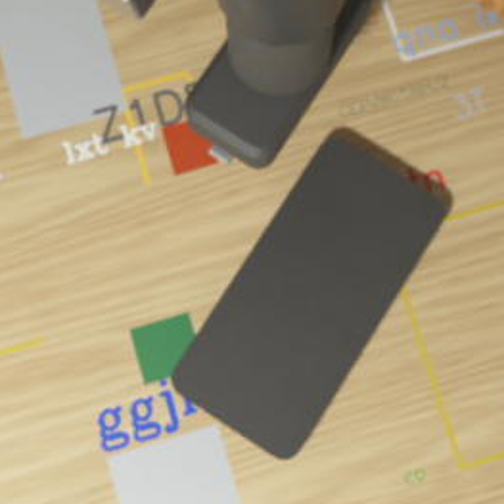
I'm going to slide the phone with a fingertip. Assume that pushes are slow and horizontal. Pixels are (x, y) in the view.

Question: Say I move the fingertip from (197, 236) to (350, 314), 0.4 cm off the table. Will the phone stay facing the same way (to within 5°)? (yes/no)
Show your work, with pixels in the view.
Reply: In the view, it goes mostly right.
The center of mass is at (310, 295).
The push's line passes through the center of mass.
Pushing right, through the center of mass, slides it with almost no turn.
Answer: yes
